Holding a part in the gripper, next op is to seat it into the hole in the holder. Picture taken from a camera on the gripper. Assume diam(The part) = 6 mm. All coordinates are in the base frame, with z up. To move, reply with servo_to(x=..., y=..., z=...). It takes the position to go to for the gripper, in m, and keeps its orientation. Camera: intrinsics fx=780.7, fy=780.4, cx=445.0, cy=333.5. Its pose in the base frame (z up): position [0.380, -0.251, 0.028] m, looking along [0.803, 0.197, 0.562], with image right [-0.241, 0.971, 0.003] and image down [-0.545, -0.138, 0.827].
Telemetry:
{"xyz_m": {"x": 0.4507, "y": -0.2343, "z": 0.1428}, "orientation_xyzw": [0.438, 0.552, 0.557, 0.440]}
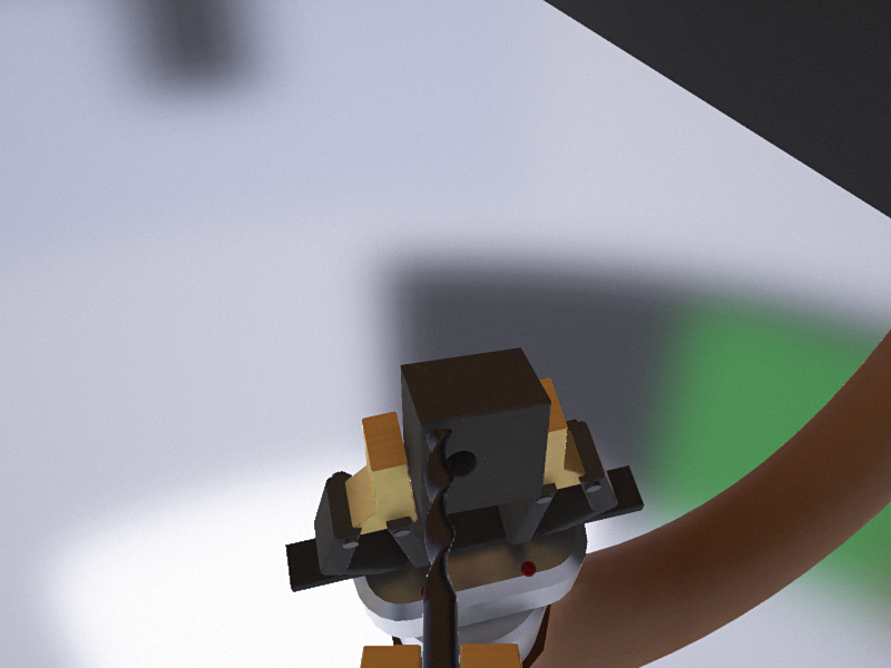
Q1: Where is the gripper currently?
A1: {"x": 0.4507, "y": -0.2343, "z": 0.1428}
